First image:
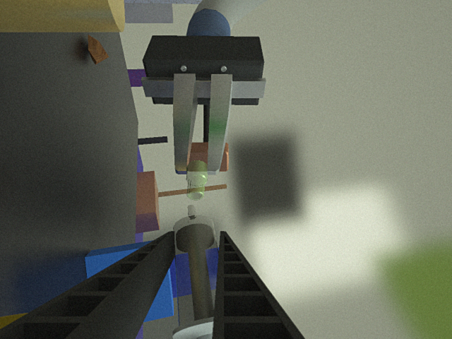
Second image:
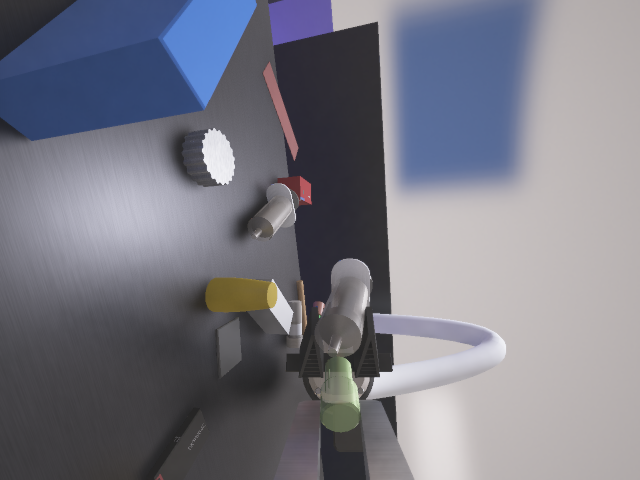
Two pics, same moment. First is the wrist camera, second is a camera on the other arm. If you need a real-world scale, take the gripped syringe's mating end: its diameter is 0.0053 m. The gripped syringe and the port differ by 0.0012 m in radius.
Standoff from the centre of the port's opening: 6.9 mm
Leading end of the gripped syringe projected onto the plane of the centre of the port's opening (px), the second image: (332, 364)

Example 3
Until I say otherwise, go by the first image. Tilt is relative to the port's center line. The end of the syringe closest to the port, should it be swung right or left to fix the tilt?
It should be swung right.

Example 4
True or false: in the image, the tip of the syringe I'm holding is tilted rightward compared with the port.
False
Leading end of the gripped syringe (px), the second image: (332, 352)
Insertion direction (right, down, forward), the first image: [0.00, -0.77, 0.63]
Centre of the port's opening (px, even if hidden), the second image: (338, 366)
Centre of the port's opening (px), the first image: (195, 196)
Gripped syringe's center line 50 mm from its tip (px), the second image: (347, 303)
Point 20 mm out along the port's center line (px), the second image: (336, 336)
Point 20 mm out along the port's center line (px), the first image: (192, 225)
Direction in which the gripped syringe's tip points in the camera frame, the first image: [-0.19, -0.71, 0.68]

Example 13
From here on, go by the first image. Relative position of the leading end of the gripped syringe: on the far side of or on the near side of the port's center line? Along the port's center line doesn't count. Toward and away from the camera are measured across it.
Far side

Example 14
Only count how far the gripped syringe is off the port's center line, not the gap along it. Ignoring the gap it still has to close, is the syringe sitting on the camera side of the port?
No
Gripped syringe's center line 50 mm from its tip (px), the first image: (201, 293)
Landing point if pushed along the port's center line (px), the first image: (192, 197)

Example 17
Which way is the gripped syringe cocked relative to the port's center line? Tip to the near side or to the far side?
Far side
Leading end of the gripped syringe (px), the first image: (191, 206)
